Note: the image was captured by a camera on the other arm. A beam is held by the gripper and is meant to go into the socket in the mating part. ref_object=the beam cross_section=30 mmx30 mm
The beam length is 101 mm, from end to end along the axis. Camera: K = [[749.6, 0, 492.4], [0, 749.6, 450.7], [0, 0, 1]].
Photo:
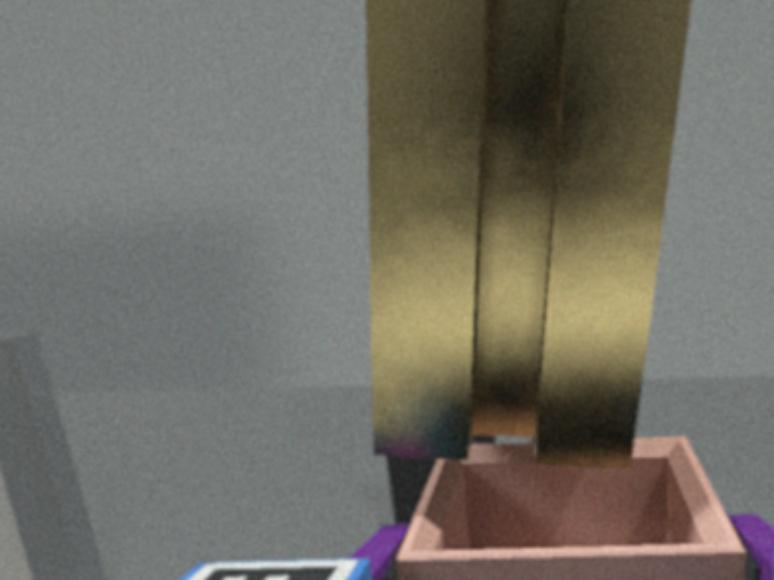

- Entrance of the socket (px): (564, 486)
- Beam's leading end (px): (505, 417)
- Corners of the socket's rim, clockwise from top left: (461, 451), (667, 443), (707, 535), (430, 542)
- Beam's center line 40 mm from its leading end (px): (524, 88)
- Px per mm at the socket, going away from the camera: 3.0
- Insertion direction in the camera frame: [0.07, 0.94, 0.33]
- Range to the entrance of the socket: 9.7 cm
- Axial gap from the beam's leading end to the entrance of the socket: 7.5 mm
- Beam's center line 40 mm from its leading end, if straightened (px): (484, 90)
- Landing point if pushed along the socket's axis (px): (508, 469)

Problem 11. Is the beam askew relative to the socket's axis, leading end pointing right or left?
Left

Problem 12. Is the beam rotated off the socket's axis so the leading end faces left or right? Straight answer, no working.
Left

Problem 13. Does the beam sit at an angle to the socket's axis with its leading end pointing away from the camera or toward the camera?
Away

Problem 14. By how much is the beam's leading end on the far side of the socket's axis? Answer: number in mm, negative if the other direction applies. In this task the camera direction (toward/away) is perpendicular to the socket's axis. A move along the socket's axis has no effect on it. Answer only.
+7.0

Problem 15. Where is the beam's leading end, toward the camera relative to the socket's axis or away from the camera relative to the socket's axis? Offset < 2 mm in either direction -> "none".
Away
